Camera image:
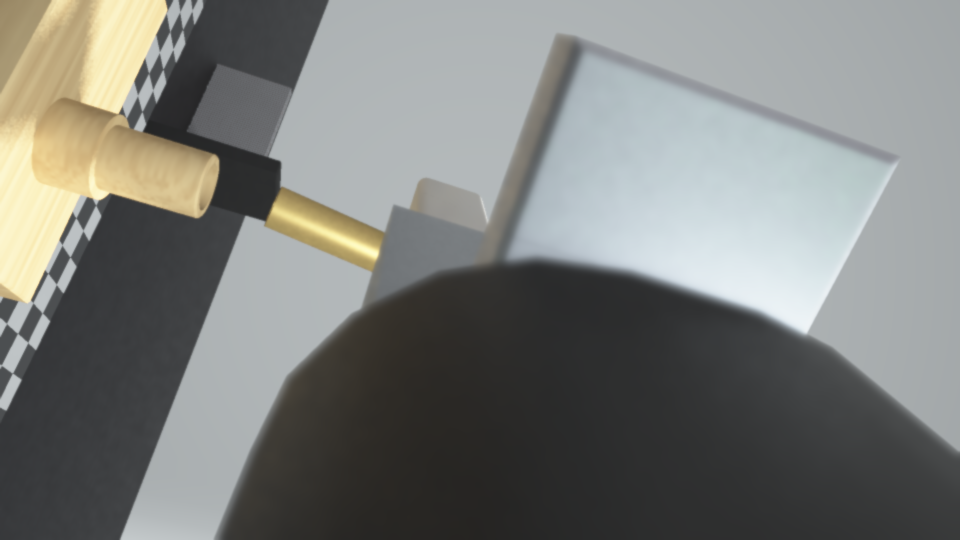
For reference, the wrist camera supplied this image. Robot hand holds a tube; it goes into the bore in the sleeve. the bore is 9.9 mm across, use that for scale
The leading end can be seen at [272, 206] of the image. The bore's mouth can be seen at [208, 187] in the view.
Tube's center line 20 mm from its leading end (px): [362, 245]
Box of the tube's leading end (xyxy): [263, 186, 281, 226]
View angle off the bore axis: 78°
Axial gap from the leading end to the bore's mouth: 13.1 mm
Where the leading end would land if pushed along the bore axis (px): [208, 186]

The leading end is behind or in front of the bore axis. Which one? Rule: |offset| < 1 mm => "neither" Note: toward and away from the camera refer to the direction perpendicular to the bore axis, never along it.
neither

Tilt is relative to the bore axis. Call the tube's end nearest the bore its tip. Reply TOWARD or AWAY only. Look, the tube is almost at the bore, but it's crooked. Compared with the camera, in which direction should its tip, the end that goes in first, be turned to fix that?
AWAY

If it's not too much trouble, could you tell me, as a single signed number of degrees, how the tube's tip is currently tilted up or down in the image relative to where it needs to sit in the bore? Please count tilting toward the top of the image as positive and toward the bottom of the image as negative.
+7°
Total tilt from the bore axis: 12°
